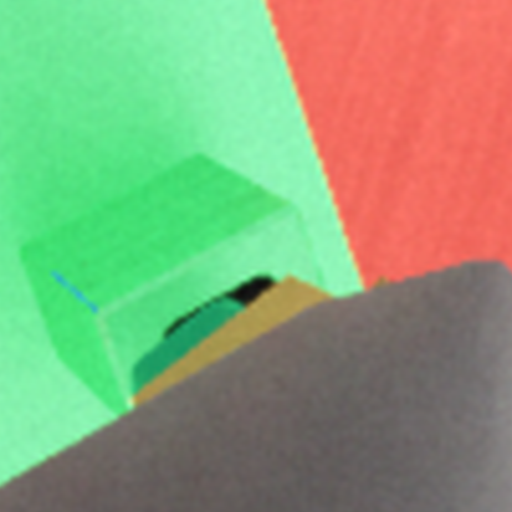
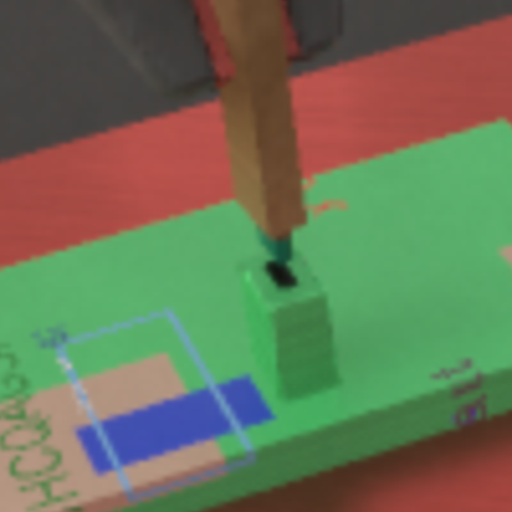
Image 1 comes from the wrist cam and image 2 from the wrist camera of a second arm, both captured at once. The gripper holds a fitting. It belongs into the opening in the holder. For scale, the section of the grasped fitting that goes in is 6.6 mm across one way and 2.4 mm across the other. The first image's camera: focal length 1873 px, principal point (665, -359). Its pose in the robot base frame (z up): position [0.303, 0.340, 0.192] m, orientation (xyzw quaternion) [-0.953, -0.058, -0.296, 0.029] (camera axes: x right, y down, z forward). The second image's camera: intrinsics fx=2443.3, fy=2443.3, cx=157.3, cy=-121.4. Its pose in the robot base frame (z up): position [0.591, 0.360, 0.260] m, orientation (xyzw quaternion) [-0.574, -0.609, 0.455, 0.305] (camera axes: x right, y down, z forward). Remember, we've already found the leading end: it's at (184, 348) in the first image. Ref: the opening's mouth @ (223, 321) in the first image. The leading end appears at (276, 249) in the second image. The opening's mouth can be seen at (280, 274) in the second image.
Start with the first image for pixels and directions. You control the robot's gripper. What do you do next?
Swing the fitting's back end 5° to the left, pivoting on its leading end. Twist it 7° clockwise, as seen from its back end. Move the fitting 0.003 m to the right. Then slide it straight in.
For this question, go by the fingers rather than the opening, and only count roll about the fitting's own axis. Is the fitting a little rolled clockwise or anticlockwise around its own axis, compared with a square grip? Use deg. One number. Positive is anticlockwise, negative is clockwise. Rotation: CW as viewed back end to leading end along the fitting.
6
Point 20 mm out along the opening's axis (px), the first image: (393, 447)
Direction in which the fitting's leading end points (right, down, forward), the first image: [-0.63, 0.04, 0.77]
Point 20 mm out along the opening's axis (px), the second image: (258, 131)
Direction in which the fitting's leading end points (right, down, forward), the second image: [0.13, 0.87, 0.47]
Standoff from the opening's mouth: 0.002 m
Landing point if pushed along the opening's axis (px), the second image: (278, 262)
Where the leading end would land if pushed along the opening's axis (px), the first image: (171, 337)
